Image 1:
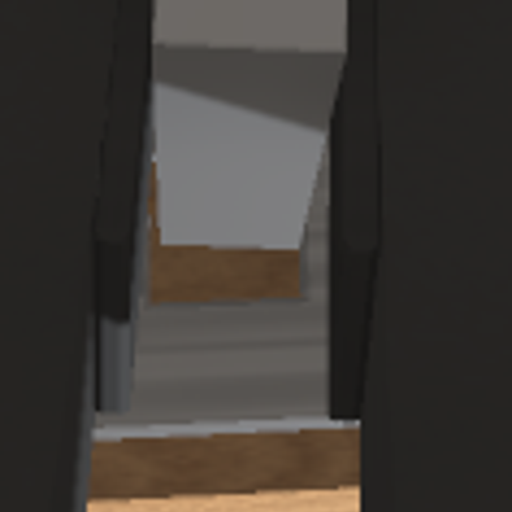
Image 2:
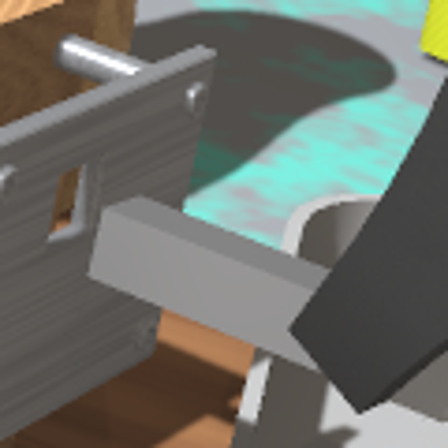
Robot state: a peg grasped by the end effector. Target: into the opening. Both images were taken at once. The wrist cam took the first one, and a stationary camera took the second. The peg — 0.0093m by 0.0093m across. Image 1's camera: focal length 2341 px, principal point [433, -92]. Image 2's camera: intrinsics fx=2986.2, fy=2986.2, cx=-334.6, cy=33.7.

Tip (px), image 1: [232, 179]
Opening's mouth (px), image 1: [224, 223]
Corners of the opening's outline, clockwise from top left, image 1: [146, 151], [296, 146], [302, 295], [149, 302]
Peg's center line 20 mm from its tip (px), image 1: [239, 105]
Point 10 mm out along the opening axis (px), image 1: [225, 190]
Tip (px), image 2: [112, 235]
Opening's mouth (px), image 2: [75, 205]
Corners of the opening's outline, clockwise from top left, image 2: [61, 177], [104, 157], [89, 232], [46, 253]
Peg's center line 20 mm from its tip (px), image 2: [252, 291]
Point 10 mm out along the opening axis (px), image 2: [143, 233]
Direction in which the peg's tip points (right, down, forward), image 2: [-0.77, -0.31, 0.56]
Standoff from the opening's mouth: 6.2 mm
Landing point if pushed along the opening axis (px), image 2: [71, 218]
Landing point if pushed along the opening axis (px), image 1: [231, 200]
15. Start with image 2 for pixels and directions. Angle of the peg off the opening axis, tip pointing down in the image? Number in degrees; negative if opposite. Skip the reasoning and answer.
+1
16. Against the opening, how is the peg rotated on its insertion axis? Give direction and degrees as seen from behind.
Clockwise 5°
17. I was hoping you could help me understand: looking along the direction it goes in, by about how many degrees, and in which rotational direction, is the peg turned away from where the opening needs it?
5° clockwise
